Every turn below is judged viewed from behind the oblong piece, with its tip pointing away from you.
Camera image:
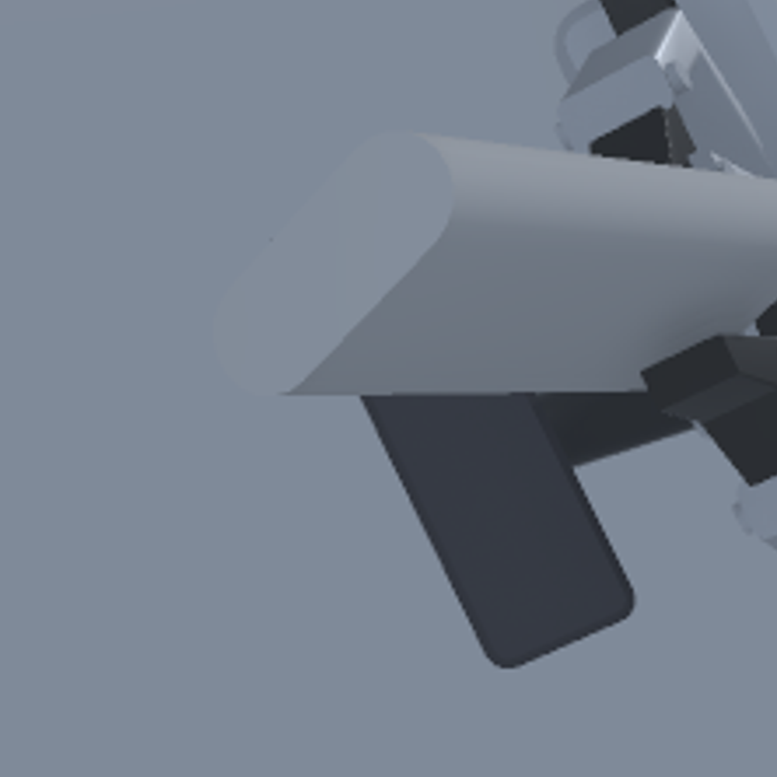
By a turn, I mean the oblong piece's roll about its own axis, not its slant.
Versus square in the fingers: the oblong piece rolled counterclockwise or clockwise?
Clockwise
